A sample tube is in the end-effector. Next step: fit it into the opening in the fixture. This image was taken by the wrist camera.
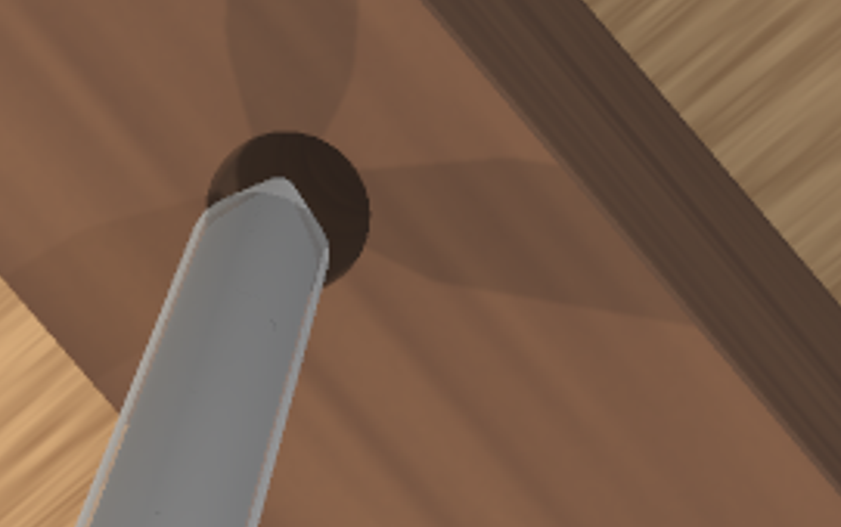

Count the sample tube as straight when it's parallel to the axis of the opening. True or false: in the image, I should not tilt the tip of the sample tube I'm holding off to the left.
True
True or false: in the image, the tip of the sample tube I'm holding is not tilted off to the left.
False
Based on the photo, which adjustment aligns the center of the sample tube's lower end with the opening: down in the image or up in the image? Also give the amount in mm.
down, 2 mm
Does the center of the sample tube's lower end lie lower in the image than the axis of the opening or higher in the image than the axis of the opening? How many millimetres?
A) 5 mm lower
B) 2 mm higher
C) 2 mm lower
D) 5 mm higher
B
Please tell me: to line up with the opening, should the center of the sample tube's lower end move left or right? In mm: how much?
0 mm
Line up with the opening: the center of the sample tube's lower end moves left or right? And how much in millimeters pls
0 mm
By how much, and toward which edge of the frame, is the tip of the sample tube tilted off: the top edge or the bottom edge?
17° toward the top edge
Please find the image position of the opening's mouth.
(287, 213)
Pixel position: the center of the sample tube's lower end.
(279, 191)
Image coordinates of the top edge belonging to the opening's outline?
(286, 131)
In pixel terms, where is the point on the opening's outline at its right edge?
(370, 214)
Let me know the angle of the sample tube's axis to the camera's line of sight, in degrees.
31°
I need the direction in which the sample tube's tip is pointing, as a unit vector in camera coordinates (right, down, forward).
[-0.04, -0.38, 0.92]
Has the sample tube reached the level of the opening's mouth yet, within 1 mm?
yes
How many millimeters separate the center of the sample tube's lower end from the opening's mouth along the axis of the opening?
0 mm
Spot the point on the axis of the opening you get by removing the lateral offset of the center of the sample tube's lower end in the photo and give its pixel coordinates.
(285, 215)
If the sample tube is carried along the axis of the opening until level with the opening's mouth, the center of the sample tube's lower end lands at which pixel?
(281, 190)
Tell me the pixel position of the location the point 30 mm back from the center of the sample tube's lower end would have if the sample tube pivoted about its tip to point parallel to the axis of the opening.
(115, 318)
